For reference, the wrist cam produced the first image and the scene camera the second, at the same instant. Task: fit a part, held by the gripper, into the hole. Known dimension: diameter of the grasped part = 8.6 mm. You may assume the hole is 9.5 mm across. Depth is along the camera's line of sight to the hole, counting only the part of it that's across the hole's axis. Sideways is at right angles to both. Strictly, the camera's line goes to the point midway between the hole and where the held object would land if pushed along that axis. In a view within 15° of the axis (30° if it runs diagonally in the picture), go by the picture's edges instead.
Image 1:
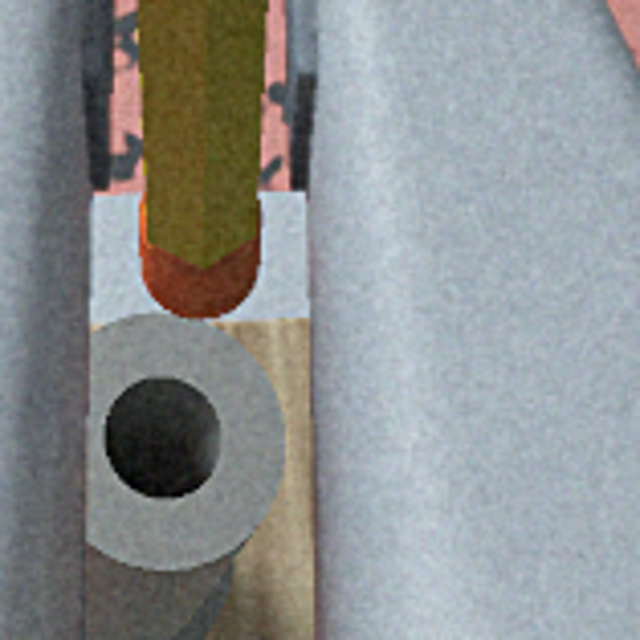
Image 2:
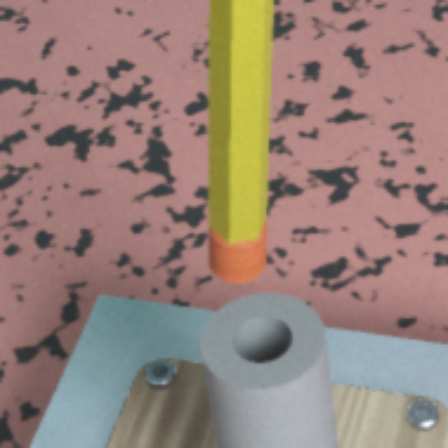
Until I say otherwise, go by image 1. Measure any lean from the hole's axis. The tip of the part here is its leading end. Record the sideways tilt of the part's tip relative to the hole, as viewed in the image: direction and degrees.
Right, 9°

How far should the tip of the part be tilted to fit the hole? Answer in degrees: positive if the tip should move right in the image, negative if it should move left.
-9°

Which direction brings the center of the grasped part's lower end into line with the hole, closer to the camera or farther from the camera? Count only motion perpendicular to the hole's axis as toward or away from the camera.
Closer

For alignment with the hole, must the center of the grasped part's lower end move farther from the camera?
No

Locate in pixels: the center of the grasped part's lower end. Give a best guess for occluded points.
(200, 267)

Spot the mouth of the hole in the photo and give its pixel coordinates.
(163, 437)

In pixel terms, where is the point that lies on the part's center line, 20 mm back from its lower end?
(200, 144)

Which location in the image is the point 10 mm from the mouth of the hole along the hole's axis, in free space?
(181, 401)

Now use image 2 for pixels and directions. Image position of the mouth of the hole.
(262, 339)

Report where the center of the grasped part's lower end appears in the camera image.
(237, 263)

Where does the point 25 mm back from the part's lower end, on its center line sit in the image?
(239, 153)

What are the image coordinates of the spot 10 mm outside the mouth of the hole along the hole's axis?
(256, 295)

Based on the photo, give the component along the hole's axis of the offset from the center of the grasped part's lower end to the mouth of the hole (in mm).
23

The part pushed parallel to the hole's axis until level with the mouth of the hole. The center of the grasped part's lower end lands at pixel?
(252, 368)

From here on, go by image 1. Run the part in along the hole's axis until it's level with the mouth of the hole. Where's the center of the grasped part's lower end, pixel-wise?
(157, 362)

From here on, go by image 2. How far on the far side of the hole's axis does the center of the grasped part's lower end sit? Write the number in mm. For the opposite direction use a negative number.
-5

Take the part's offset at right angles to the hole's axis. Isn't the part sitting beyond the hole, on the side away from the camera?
No
